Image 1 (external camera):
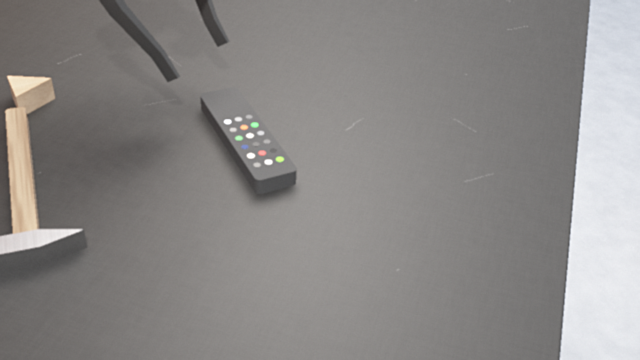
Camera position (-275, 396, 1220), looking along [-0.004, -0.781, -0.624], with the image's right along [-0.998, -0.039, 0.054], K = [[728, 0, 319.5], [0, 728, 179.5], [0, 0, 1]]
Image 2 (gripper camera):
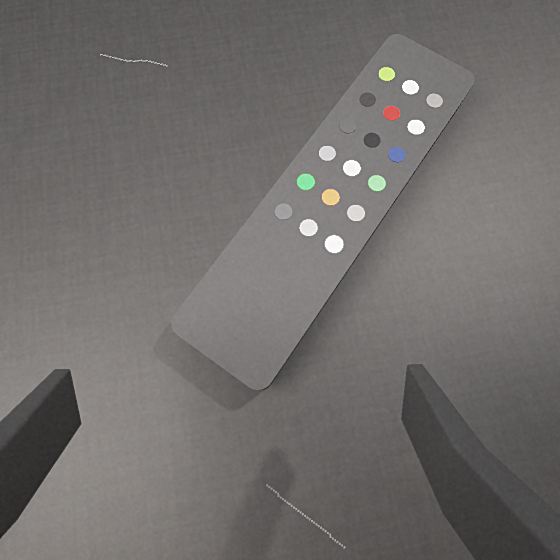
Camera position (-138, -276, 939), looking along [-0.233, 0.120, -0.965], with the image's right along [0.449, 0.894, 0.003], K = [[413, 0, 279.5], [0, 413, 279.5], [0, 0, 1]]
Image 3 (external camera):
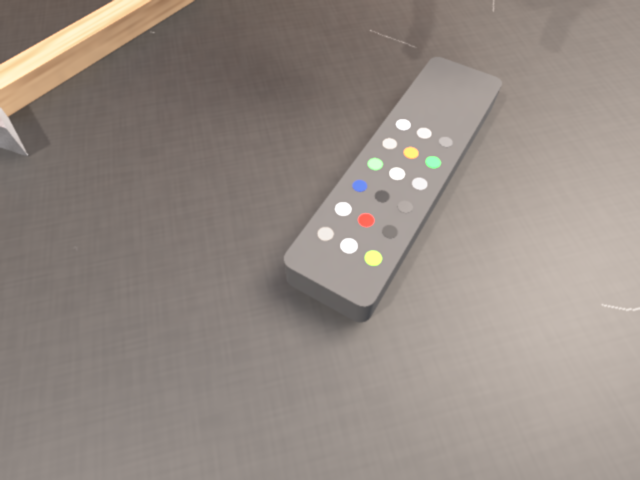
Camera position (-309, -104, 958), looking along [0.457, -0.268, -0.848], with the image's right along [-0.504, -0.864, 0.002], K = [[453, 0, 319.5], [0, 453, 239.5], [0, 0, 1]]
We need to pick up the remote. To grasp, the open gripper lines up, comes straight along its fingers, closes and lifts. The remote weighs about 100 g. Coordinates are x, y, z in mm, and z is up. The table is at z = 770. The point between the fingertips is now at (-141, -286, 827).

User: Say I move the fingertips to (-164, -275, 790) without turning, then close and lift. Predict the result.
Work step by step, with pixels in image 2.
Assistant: Open fingertips: (130, 325) and (367, 322)
Their height above the table: 20 mm
Way in: clear.
The fingers overlap it by 3 mm from their tips.
They meet a corner or a slope.
That's too steep for friction to hold.
Answer: It slips out of the fingers as they lift.

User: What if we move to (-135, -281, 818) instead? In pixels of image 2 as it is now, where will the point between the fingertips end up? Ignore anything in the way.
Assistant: (269, 408)

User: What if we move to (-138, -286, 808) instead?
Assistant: (250, 404)

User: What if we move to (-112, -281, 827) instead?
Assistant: (307, 496)

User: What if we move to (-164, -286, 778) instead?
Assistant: (227, 340)

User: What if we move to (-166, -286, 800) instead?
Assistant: (215, 326)

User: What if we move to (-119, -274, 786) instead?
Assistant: (308, 436)

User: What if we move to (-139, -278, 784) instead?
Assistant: (272, 391)

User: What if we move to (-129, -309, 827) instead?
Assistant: (178, 485)
